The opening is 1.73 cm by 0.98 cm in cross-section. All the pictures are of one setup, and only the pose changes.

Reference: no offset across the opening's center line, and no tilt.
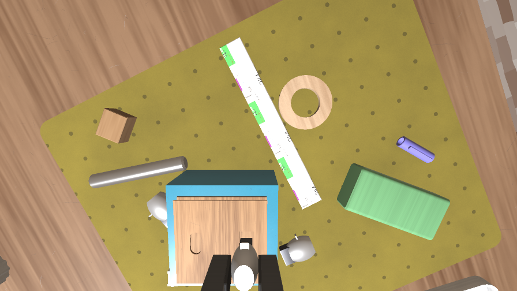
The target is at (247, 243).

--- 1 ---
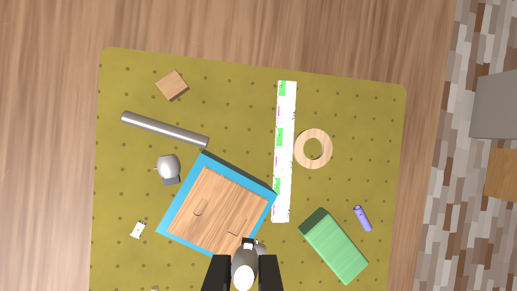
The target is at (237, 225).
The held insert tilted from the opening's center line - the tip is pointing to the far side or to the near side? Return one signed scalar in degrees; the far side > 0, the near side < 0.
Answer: -1
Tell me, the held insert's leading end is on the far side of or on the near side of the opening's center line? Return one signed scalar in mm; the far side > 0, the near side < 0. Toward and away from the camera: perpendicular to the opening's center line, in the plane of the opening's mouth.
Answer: -2.9
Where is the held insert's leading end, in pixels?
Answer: (246, 248)

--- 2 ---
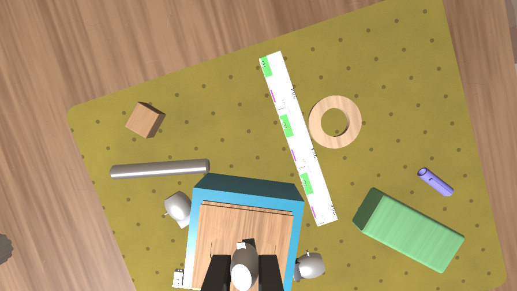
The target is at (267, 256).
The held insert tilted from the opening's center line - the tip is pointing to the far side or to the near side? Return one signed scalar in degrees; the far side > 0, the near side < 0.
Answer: 1
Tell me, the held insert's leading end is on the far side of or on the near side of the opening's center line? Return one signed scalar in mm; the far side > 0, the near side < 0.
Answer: -8.0
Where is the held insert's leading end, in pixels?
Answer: (250, 249)

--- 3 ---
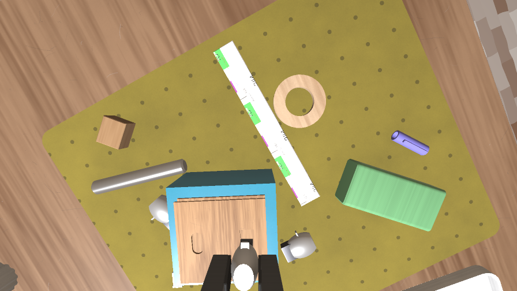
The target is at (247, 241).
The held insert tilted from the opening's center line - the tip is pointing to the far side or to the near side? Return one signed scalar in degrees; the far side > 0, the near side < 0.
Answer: 2
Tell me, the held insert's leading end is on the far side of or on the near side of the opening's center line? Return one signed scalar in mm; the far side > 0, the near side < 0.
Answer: 0.2
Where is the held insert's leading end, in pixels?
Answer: (247, 249)
